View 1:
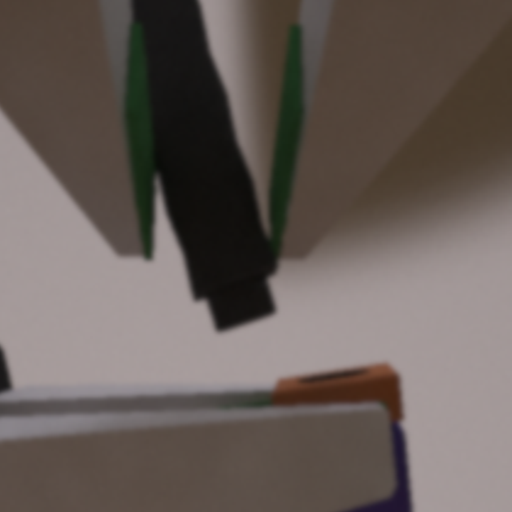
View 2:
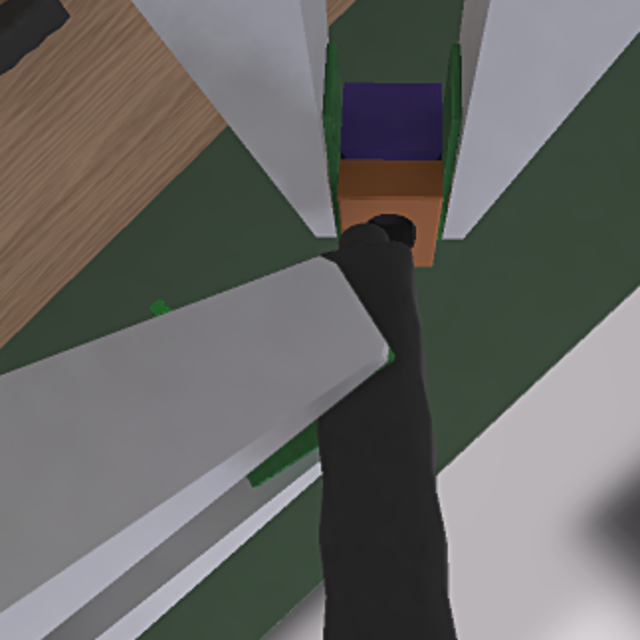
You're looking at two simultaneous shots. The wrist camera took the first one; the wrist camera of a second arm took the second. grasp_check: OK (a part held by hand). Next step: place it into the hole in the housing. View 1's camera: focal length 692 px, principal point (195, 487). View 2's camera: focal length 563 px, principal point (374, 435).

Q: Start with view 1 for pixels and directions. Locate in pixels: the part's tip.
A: (246, 322)
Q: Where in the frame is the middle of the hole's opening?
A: (333, 375)
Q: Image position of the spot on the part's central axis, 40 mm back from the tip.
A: (164, 55)
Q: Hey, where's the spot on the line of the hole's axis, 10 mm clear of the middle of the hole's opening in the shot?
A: (325, 311)
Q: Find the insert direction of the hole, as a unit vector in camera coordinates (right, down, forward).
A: [0.17, 0.95, 0.25]
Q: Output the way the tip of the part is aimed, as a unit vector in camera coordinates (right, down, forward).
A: [0.31, 0.94, 0.12]
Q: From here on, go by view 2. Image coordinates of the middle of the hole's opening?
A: (389, 236)
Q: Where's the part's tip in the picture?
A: (365, 247)
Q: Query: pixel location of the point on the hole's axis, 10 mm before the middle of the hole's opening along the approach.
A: (388, 289)
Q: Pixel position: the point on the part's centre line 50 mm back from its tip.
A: (391, 609)
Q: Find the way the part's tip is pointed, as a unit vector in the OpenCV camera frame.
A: [-0.06, -0.90, 0.42]
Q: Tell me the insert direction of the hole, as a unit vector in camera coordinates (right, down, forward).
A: [0.03, -0.96, 0.27]
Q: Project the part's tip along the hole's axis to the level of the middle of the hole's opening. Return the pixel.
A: (367, 186)
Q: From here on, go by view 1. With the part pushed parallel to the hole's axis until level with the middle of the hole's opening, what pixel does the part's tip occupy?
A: (256, 390)
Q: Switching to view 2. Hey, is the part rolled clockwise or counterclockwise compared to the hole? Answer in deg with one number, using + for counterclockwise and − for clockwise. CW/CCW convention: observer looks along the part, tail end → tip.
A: +9
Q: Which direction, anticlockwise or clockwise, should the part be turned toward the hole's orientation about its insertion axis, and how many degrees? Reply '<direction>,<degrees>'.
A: clockwise,9
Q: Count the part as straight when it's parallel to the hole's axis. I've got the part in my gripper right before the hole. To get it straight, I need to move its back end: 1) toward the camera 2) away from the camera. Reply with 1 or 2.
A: 2
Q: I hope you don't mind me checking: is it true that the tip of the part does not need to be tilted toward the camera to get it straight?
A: No
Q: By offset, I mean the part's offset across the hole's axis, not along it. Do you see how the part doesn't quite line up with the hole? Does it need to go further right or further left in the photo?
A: It needs to go further right.
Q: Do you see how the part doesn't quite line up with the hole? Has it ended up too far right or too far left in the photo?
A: It's ended up too far left.
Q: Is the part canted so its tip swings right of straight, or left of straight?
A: Left
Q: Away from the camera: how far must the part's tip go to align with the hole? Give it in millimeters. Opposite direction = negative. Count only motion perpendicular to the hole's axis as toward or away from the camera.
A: +11.7
